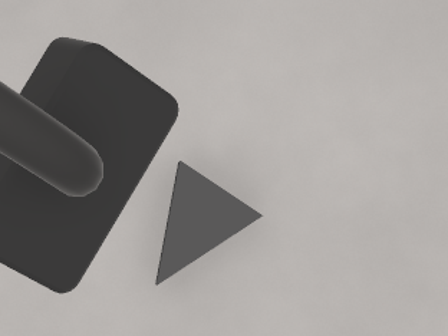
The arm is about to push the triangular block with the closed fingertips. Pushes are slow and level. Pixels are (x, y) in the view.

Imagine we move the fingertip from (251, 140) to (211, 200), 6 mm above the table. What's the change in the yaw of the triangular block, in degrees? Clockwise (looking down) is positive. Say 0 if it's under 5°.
0
